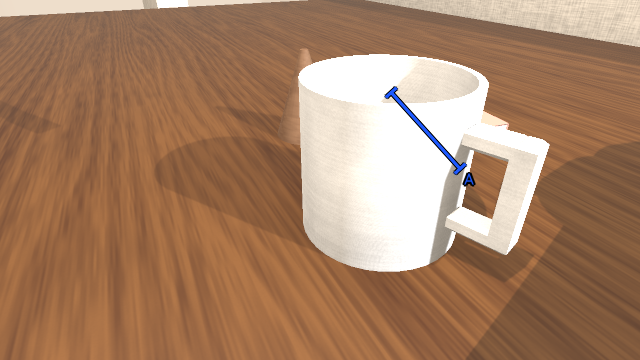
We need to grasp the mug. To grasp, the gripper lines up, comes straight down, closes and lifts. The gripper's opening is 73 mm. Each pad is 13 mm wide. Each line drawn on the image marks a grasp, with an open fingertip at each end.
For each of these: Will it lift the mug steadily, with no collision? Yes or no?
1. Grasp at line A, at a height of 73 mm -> Yes
